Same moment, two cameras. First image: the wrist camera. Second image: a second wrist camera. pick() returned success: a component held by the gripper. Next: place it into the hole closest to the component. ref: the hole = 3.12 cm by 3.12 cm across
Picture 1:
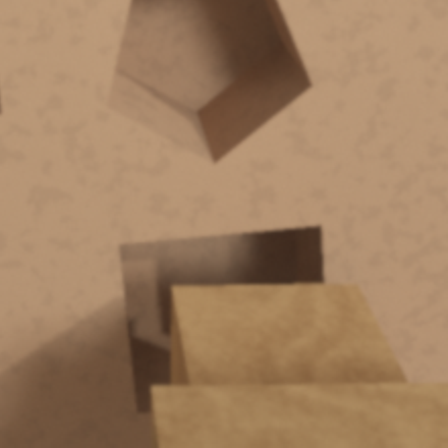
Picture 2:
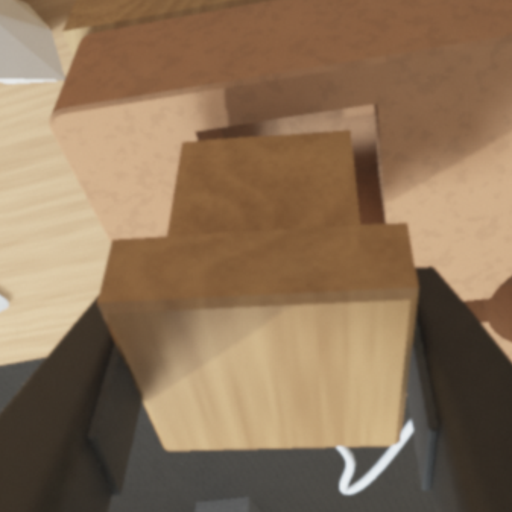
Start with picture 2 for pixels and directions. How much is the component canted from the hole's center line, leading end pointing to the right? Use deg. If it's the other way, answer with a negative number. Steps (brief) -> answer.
Leading end at (272, 194)
30 mm back along its center line: (270, 329)
If it were straight, that would be at (270, 329)
The difference has a component of 0.0 px to the left
At about 6.7 px/mm, that's 0.0 / 6.7 = 0.0 mm
Its tail end leans asin(0.0 / 30) = 0° that way
=> 0
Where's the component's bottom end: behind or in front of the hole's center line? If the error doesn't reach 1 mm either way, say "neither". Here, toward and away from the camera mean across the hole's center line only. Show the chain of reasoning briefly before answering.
Picture 2: leading end at (272, 194), hole at (297, 187)
Picture 1: leading end at (259, 358), hole at (226, 322)
Let g be the gap along the axis, d the offset away from picture 2's camera, and s the offset to the right in picture 2
s ≈ -4.5 mm
In picture 2 it looks 1.1 mm out along the axis: 0.66 g + 0.75 d + 0.02 s = 1.1
In picture 1 it looks 6.0 mm out along the axis: 0.61 g - 0.75 d - 0.25 s = 6.0
Solving: g = 4.8 mm, d = -2.6 mm
=> in front
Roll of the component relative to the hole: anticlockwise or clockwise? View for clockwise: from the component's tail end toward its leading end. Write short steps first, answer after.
Across its leading end, its midline runs from (204, 198) to (343, 189)
Matched to the hole, that would run from (205, 203) to (343, 185)
So it's rolled about 5° clockwise
=> clockwise
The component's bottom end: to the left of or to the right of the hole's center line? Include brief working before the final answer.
Leading end at (272, 194), hole at (297, 187)
Gap along the axis ≈ 4.8 mm
Pushed straight in, it lands at (273, 176)
Its miss has a component of 24.6 px to the left
Scale that way ≈ 5.42 px/mm
Offset = 24.6 / 5.42 = 4.5 mm
=> left
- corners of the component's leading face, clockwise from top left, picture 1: (178, 288), (346, 285), (337, 425), (177, 427)
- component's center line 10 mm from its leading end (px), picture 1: (274, 406)
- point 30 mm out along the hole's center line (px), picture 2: (299, 314)
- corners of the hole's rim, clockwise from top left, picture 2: (194, 131), (377, 103), (387, 235), (234, 253)
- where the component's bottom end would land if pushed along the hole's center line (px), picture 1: (253, 338)
